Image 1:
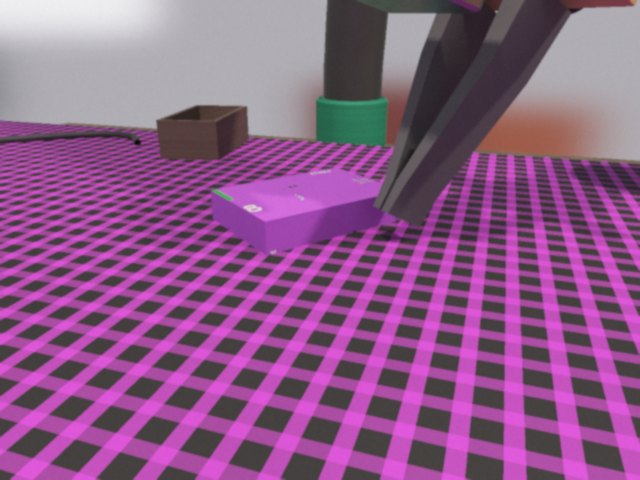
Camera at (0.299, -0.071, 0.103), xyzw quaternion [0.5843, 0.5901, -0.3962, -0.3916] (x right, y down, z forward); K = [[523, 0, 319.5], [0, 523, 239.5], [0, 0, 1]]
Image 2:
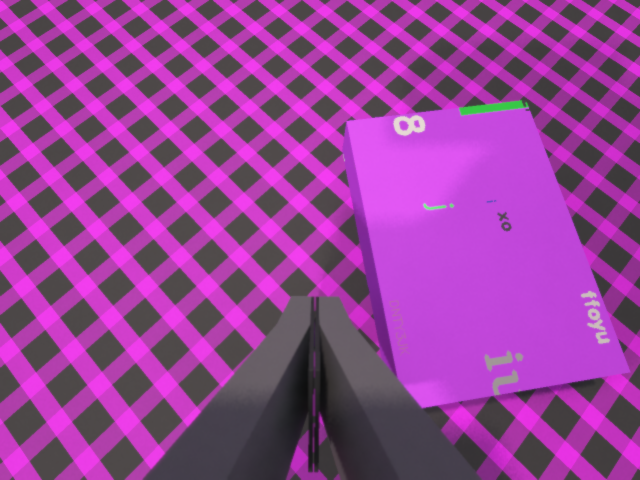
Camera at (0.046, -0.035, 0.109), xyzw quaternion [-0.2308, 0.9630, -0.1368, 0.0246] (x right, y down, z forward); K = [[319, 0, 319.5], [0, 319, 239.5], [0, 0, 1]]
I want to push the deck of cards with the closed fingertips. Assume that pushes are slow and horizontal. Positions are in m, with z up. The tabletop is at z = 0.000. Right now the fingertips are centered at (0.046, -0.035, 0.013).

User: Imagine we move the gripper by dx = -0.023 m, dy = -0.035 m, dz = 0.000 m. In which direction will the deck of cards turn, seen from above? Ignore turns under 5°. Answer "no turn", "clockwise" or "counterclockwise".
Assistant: no turn

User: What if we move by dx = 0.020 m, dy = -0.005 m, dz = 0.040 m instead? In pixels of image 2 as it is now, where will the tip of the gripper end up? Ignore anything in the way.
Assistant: (227, 252)
